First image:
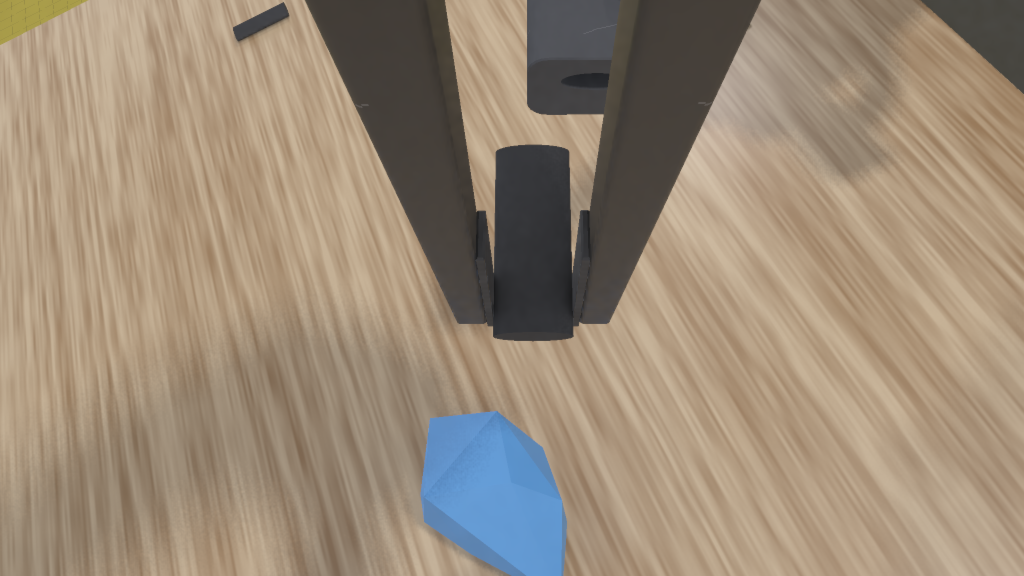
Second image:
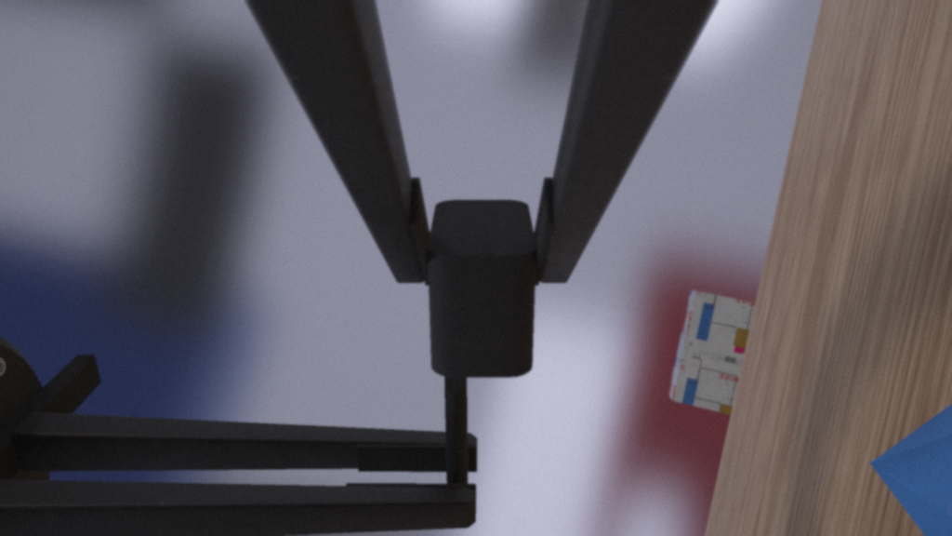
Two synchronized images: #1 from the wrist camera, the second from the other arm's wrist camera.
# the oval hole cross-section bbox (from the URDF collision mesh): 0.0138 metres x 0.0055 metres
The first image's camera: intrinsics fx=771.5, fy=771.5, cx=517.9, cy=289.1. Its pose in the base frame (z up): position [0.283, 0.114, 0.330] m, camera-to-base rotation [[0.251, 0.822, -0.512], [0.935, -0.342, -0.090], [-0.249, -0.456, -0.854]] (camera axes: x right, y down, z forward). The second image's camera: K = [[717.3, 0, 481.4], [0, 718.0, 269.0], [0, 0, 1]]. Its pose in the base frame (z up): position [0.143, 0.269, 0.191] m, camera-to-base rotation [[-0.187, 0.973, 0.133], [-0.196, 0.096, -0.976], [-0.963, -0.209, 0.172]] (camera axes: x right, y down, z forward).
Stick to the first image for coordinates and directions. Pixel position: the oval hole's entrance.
(595, 81)
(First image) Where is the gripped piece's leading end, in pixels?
(532, 152)
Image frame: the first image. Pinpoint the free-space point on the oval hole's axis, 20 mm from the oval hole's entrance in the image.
(599, 171)
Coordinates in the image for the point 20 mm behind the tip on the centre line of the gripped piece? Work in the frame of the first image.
(532, 251)
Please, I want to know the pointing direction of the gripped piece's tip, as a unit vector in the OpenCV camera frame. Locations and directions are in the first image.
[0.00, -0.94, 0.35]
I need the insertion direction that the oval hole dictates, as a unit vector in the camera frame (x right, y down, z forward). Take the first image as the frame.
[0.00, -0.94, 0.35]
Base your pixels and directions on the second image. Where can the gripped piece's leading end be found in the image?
(455, 376)
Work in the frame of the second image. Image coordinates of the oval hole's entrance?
(470, 332)
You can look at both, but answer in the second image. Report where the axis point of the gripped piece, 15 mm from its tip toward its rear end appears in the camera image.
(456, 431)
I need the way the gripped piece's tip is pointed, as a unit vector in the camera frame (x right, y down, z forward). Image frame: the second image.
[0.00, -0.92, -0.39]
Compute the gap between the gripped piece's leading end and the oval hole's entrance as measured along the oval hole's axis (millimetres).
18
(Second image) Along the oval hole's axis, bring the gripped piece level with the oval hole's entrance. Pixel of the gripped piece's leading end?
(454, 305)
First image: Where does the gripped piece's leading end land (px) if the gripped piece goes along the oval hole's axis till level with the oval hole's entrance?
(532, 70)
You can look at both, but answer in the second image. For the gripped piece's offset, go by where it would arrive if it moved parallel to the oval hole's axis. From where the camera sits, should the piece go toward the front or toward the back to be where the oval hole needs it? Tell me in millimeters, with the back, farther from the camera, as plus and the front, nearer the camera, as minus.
-13 mm
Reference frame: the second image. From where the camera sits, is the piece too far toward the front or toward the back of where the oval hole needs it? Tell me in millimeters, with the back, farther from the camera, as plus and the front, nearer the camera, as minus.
+13 mm
